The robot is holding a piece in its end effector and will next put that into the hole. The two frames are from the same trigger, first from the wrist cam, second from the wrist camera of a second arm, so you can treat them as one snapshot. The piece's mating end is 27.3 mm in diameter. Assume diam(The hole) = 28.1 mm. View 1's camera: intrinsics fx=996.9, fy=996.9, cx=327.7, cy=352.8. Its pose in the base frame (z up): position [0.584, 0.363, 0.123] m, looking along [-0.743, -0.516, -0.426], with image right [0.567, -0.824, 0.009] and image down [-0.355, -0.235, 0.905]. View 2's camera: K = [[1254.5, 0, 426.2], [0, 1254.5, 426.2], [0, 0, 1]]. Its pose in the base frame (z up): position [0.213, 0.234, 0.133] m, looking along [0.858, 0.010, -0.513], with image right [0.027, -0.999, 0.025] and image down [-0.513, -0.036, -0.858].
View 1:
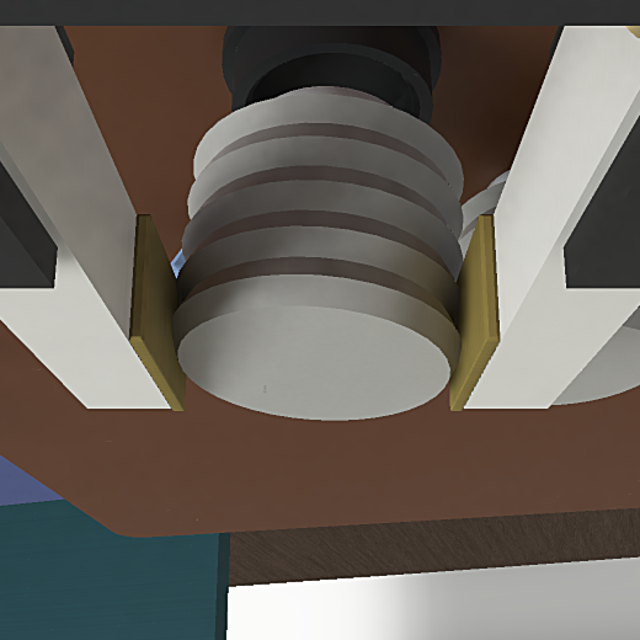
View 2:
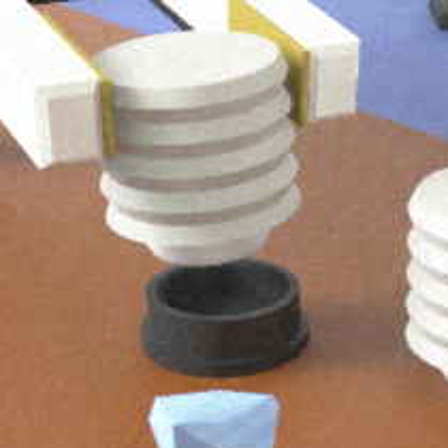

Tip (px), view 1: x=331, y=139
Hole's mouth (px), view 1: x=332, y=113
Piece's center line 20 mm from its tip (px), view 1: x=323, y=244
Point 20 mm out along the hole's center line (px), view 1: x=333, y=211
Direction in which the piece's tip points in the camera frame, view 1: [0.06, -0.90, 0.43]
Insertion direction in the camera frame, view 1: [-0.01, -0.90, 0.43]
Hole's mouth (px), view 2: x=223, y=287
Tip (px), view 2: x=209, y=240
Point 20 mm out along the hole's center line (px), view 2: x=217, y=203
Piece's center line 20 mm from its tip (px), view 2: x=197, y=155
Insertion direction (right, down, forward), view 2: [-0.03, 0.86, 0.51]
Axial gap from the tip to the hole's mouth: 9.5 mm
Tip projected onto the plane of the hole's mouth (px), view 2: x=212, y=278
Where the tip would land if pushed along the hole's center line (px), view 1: x=330, y=93
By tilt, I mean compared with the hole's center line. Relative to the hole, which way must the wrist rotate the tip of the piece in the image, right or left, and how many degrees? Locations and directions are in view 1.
Left, 4 degrees
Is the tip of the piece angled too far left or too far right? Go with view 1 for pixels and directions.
Too far right
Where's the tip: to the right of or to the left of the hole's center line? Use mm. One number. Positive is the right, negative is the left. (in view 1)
-0.2
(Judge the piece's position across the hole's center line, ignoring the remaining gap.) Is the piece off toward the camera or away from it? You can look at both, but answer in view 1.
toward
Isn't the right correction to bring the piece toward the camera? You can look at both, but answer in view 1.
No
